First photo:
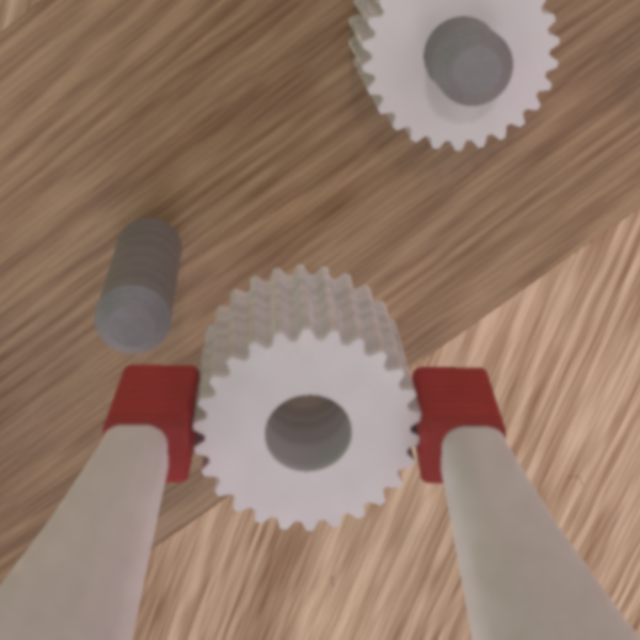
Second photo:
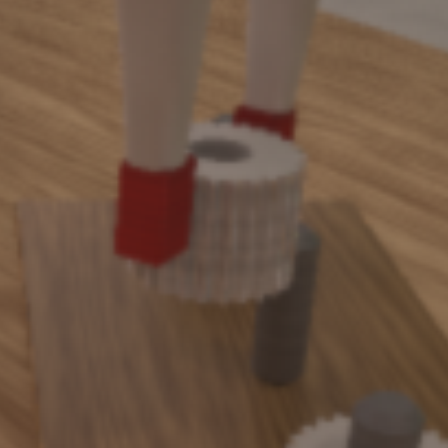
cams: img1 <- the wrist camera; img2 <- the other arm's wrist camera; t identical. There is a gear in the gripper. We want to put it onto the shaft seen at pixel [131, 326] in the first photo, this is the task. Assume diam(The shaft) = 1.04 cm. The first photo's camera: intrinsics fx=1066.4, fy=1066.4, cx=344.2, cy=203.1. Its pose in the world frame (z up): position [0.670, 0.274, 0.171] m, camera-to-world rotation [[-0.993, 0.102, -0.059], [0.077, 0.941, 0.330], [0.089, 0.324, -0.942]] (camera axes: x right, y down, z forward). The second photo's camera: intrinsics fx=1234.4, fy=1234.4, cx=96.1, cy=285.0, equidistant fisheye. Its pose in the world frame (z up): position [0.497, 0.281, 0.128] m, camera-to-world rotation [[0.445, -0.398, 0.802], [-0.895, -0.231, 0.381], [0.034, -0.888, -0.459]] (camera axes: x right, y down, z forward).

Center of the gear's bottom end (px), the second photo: (209, 265)
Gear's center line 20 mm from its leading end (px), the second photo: (220, 152)
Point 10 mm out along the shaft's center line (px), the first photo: (123, 360)
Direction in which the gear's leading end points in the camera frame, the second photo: [-0.05, 0.89, 0.45]
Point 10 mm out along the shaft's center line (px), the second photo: (299, 176)

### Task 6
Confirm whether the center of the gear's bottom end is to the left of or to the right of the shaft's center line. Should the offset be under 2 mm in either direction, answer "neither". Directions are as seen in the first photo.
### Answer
Right

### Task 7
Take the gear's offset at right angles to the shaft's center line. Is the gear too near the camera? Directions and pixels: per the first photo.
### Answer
No

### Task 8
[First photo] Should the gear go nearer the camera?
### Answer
Yes
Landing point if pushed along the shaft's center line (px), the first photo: (302, 355)
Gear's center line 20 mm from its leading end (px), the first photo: (308, 431)
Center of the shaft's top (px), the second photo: (293, 228)
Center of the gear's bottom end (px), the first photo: (302, 356)
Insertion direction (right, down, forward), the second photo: [-0.03, 0.89, 0.46]
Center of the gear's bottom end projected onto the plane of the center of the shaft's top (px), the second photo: (209, 267)
